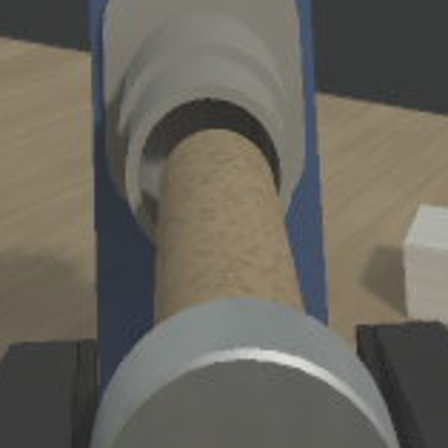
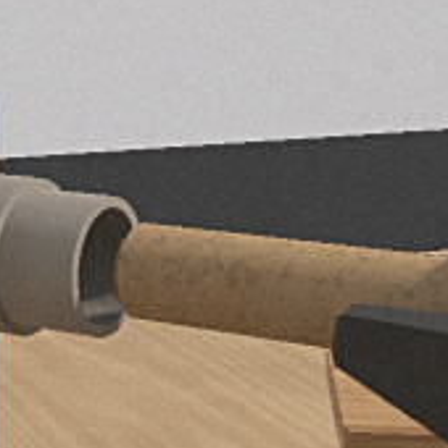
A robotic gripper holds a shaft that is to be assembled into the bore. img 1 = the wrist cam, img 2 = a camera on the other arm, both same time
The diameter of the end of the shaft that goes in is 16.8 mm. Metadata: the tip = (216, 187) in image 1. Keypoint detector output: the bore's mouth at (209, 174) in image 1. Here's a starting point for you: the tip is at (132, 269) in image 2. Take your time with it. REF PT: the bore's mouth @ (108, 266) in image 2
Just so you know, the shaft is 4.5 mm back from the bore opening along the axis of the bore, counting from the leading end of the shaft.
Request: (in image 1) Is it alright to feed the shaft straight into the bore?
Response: Yes. It's lined up and straight, so push it straight in.
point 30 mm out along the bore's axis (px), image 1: (216, 269)
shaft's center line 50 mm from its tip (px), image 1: (235, 386)
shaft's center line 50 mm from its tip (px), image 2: (403, 305)
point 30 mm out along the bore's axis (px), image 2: (260, 287)
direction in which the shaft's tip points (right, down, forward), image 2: [-0.85, 0.02, 0.53]
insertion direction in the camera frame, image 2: [-0.85, 0.02, 0.53]
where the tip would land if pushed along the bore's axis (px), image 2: (111, 266)
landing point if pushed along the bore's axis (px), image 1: (215, 175)
